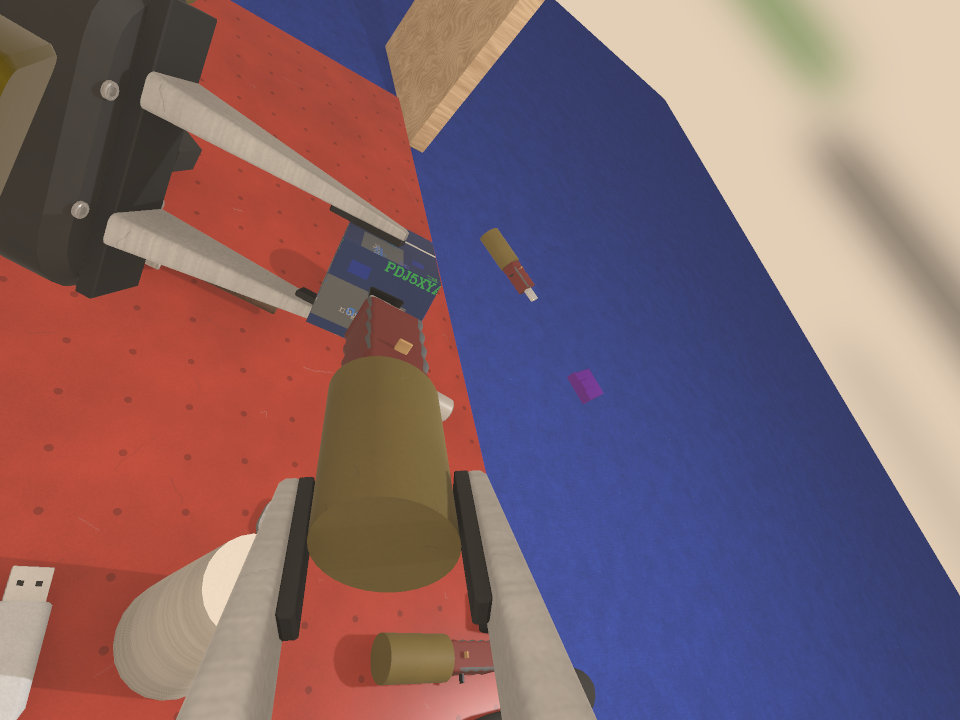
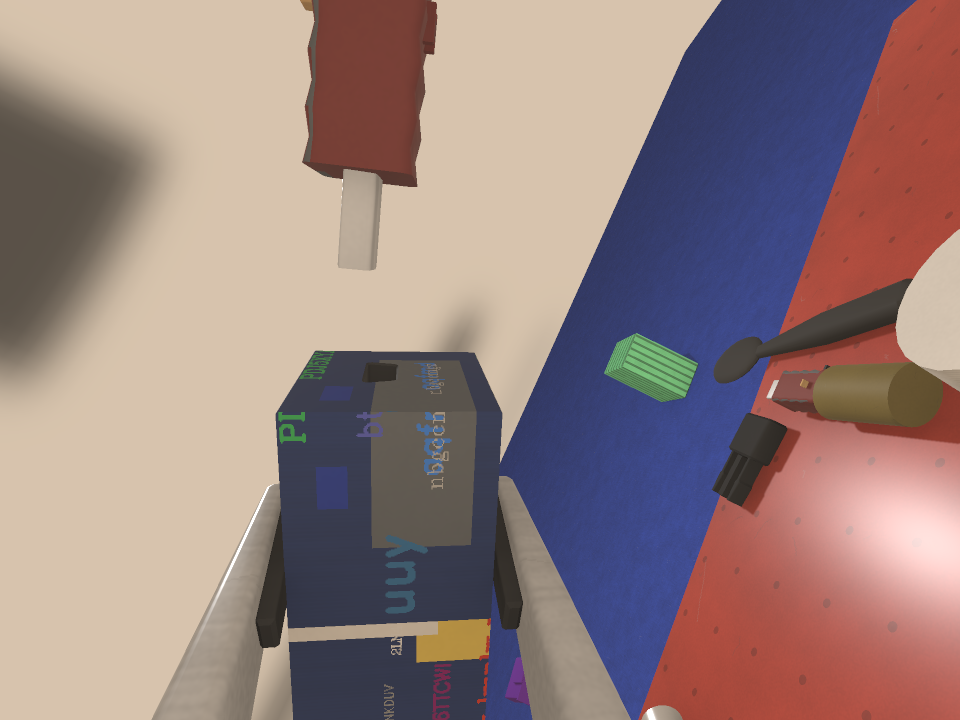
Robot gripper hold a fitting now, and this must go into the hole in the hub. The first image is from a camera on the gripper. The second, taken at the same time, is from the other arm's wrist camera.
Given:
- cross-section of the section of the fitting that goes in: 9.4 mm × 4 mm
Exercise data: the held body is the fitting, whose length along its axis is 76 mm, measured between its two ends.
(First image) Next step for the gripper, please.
Swing the fitting's tail end 2° left and 6° to the near side, pivoting on its tip. Roll it 4° counterclockwise, as seen from its tail end. Shift the fitting 3.1 mm to the far side. Then guide it straight in.

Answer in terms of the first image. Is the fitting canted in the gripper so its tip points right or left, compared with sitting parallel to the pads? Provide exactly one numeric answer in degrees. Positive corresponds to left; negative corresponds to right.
0
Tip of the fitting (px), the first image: (383, 308)
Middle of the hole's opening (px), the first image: (384, 301)
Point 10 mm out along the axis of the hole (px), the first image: (383, 313)
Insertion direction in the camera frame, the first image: [-0.12, -0.43, 0.90]
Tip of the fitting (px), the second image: (358, 268)
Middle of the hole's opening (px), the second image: (381, 371)
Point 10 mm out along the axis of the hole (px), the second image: (380, 302)
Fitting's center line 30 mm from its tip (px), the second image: (374, 25)
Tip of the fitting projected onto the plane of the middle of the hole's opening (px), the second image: (359, 373)
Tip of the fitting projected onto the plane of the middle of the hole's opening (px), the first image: (385, 290)
